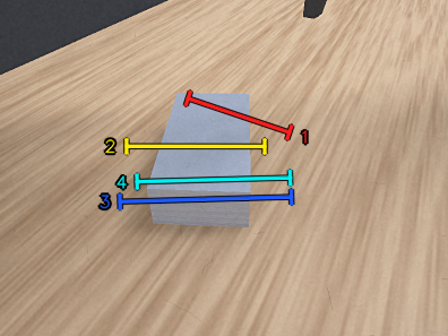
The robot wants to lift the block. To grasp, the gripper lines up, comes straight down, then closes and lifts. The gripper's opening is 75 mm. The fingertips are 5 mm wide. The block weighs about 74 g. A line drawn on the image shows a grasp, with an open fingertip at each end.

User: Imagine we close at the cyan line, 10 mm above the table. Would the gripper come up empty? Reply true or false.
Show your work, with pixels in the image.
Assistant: Open fingertips: [137, 181] and [290, 177]
Way in: clear.
The fingers overlap it by 13 mm from their tips.
Width at the pads: 43 mm
Once gripped, the pads press on it head-on.
Weight: about 74 g
Center of mass: [207, 150], 21 mm horizontally from the middle of where it's gripped
The pads can hold that.
Answer: false
